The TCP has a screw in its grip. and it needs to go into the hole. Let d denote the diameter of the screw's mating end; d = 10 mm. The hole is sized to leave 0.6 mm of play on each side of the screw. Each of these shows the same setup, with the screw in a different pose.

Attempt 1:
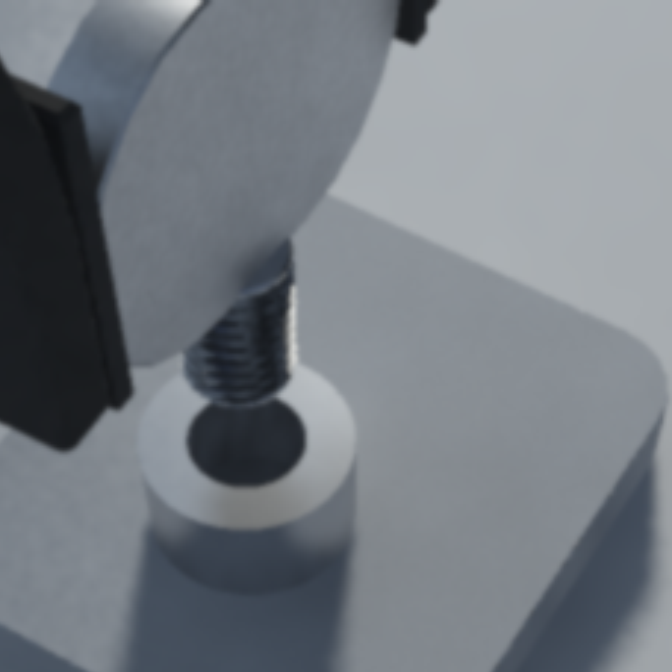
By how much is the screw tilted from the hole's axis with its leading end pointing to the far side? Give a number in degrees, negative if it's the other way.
0

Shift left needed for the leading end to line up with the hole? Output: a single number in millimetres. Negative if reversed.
-0.1

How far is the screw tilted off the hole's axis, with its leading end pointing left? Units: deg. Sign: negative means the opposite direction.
2

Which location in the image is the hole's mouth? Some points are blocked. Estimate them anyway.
x=246, y=439

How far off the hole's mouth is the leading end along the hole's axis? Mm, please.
10.3 mm

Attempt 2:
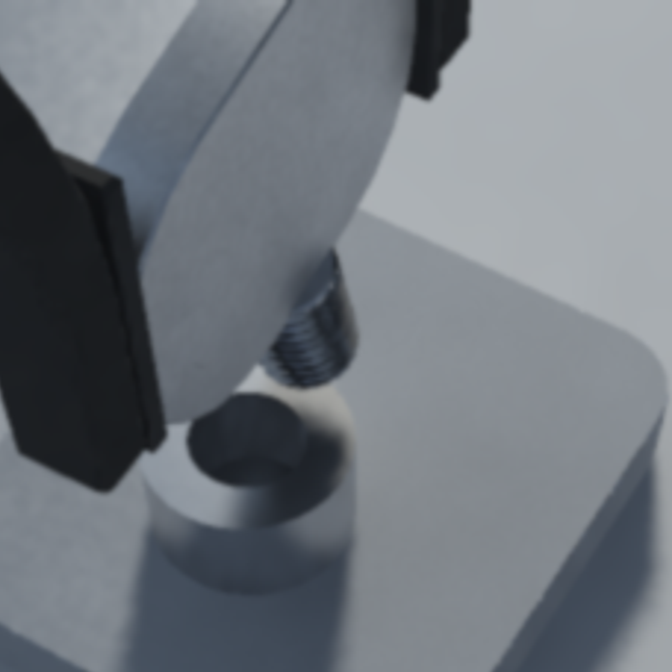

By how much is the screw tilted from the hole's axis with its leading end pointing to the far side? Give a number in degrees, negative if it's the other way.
12

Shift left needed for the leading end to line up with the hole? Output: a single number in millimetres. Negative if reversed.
6.2

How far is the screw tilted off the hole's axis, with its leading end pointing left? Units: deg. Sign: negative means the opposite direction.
-8

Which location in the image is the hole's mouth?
x=246, y=439

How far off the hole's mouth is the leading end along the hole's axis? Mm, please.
3.6 mm
